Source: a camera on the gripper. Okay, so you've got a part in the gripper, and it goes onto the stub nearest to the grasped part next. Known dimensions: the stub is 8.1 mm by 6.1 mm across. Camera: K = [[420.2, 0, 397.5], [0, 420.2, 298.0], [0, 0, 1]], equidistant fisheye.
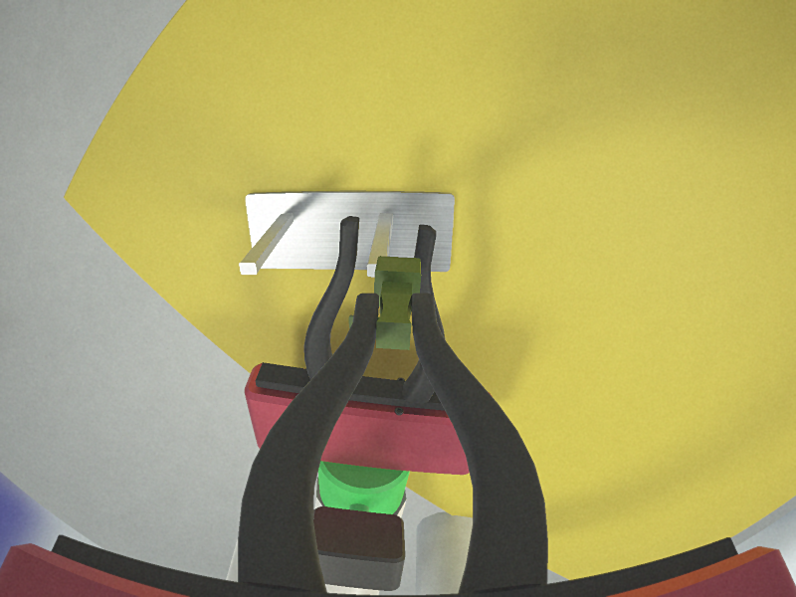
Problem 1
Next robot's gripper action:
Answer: Tilt the part's rear end 3.3° away from the camera, pivoting on its leading end. Roll it 2.2° counterclockwise, as seen from its rear end. Shift the part 9.3 mm left and 4.0 mm away from the camera. Then slide it straight on.
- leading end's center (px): (398, 273)
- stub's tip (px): (376, 270)
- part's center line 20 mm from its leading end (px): (396, 296)
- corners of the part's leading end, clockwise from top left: (377, 255), (420, 257), (418, 291), (376, 289)
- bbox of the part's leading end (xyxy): [376, 255, 420, 291]
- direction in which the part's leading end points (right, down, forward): [0.03, -0.46, 0.89]
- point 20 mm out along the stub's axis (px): (372, 294)
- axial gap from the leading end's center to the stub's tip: 8.0 mm
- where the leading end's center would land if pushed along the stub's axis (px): (399, 265)
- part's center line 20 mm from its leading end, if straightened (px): (396, 299)
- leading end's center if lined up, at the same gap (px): (374, 279)
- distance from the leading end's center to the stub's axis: 10.1 mm
